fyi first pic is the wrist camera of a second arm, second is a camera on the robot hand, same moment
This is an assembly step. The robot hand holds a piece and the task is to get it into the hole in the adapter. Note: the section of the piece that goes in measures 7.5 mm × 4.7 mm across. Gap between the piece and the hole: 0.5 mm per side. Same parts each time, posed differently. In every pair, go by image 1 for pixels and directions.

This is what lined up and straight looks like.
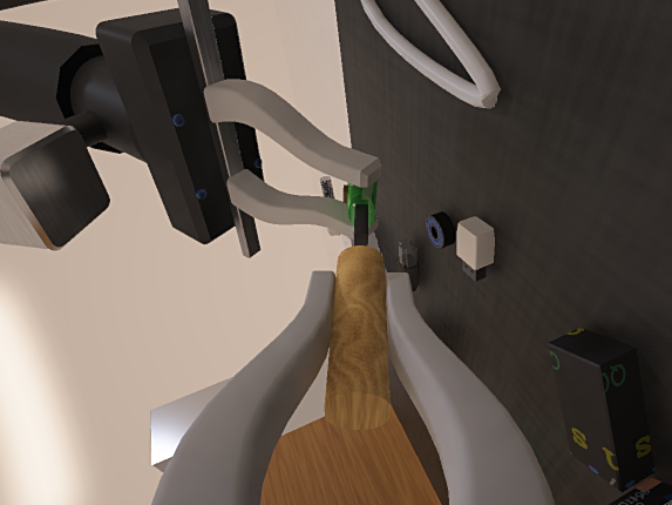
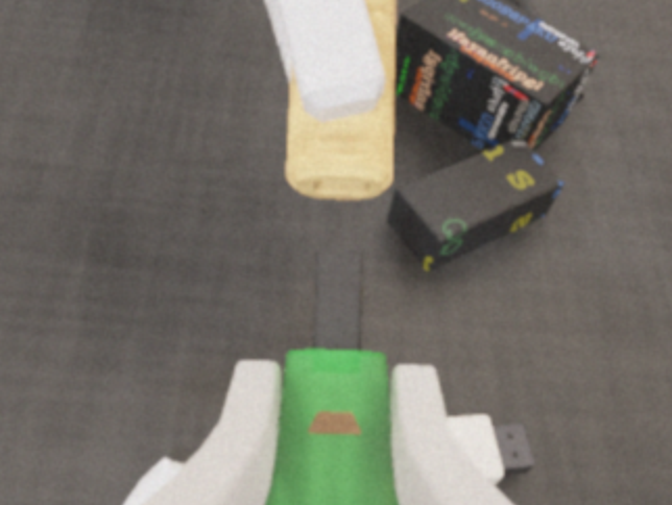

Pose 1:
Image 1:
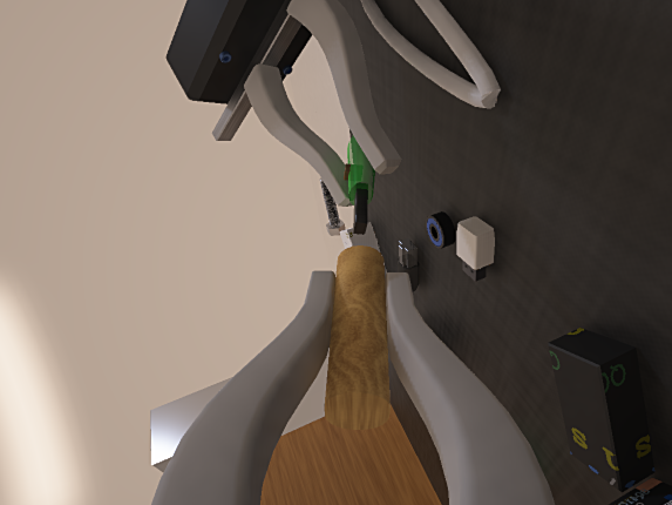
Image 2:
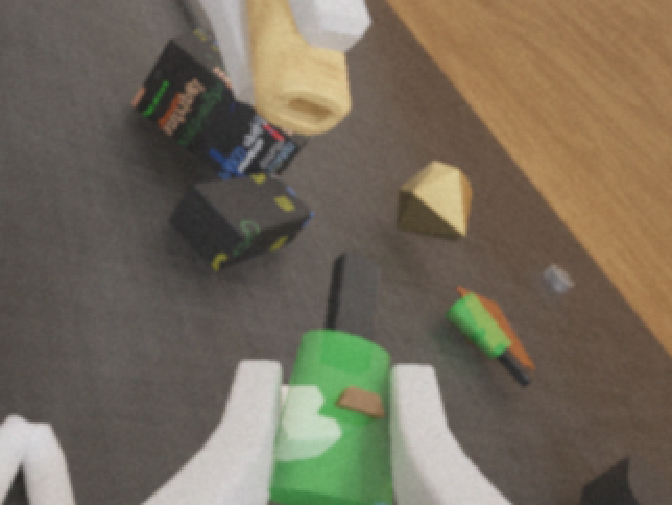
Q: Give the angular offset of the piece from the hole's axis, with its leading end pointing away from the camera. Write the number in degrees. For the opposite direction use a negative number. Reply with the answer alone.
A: 15.8

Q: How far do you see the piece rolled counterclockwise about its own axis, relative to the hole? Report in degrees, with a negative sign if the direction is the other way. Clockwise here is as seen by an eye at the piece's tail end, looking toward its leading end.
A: 7.1

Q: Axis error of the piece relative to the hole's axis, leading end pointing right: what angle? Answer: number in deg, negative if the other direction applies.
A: -0.1

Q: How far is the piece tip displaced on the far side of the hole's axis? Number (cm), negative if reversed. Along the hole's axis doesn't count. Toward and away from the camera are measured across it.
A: 0.75

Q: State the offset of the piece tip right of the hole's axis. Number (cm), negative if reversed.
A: -0.04

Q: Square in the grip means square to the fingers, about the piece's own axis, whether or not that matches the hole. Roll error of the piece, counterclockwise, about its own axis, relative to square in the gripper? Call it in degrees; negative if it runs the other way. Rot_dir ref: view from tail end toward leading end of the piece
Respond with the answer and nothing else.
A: -30.5
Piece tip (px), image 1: (360, 228)
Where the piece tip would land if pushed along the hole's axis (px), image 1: (358, 281)
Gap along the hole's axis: 2.76 cm
